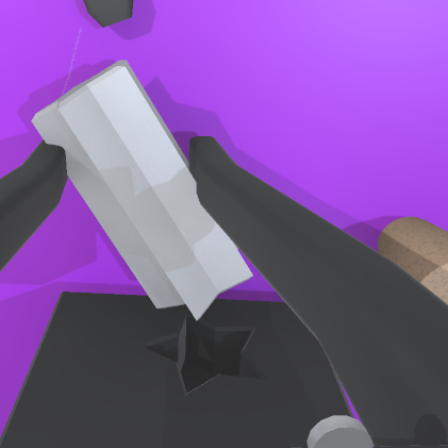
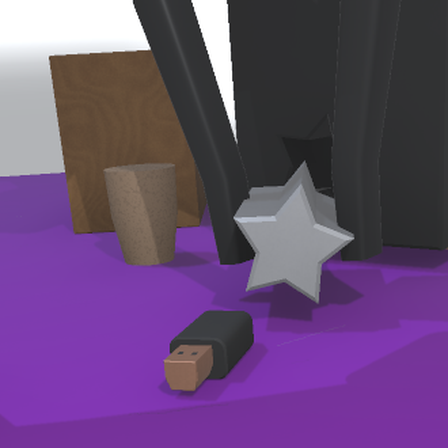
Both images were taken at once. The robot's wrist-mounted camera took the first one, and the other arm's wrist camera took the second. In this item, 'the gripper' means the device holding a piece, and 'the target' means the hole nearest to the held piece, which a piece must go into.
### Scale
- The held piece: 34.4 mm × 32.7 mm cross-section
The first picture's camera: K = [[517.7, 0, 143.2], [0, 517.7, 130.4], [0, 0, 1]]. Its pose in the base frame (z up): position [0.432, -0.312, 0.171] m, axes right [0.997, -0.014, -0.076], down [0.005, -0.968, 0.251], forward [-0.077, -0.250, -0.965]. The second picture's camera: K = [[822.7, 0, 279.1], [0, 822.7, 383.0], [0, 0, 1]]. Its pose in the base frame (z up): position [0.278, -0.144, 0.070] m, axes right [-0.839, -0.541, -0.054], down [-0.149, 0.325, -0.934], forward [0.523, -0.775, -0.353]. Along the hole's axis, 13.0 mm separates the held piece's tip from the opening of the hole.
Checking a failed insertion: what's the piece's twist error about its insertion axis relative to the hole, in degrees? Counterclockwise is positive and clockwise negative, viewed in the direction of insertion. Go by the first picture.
6°
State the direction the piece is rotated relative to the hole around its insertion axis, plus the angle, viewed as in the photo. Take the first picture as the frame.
counterclockwise, 6°
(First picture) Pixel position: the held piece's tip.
[207, 284]
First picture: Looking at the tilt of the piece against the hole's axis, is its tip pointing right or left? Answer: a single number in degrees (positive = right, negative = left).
31
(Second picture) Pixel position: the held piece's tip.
[296, 210]
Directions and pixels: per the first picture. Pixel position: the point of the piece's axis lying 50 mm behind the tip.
[124, 154]
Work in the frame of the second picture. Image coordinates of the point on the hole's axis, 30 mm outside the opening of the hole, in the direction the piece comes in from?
[268, 178]
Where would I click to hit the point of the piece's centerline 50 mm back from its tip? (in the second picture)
[292, 233]
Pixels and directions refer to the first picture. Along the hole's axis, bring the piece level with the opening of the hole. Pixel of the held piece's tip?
[206, 320]
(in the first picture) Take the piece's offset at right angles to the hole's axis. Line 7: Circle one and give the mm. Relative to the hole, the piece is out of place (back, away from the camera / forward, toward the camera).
Back, away from the camera, 13.8 mm
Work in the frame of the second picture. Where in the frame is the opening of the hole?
[314, 167]
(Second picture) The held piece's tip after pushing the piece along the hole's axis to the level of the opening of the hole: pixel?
[315, 204]
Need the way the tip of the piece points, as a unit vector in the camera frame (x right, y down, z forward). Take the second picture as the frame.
[0.04, -0.34, 0.94]
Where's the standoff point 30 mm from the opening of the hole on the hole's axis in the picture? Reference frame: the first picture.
[209, 257]
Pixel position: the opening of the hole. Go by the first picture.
[206, 348]
